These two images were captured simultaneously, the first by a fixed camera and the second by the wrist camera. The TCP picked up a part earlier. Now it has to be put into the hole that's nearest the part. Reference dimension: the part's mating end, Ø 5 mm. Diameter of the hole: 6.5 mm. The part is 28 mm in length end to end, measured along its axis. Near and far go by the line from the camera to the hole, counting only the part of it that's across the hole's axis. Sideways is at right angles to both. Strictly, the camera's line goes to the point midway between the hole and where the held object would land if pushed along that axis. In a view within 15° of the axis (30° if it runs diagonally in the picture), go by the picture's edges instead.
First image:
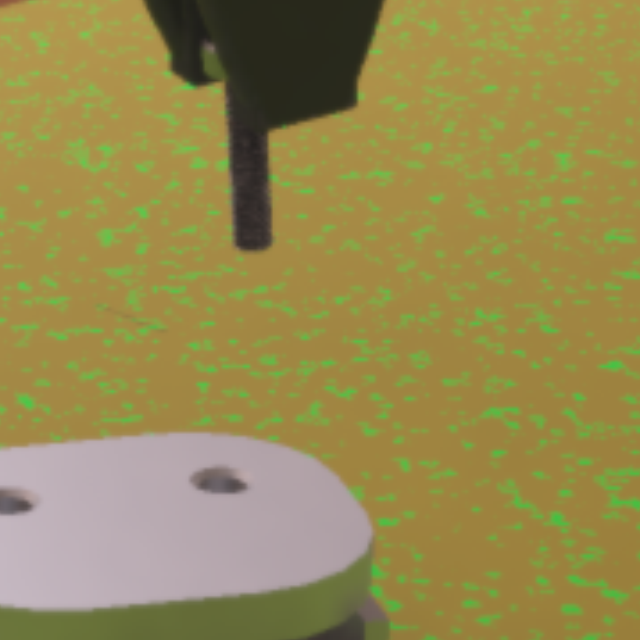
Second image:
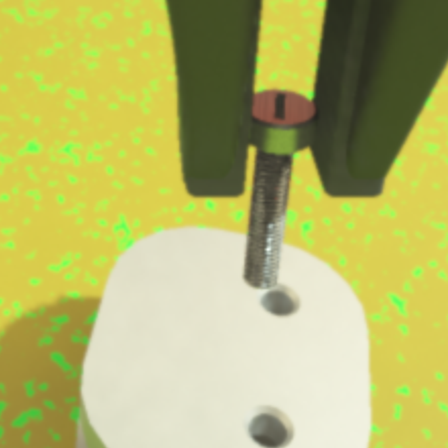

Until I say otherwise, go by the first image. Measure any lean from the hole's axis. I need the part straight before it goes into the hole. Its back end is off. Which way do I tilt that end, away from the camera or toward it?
Away from the camera.
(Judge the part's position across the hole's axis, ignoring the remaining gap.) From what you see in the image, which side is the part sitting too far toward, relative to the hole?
The right
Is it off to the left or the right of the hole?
right
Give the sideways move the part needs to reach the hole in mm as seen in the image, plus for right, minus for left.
-3.5 mm
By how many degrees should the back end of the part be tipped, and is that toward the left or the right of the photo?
3°, toward the right.
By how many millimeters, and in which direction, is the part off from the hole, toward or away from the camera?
7.3 mm toward the camera
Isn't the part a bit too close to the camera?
Yes
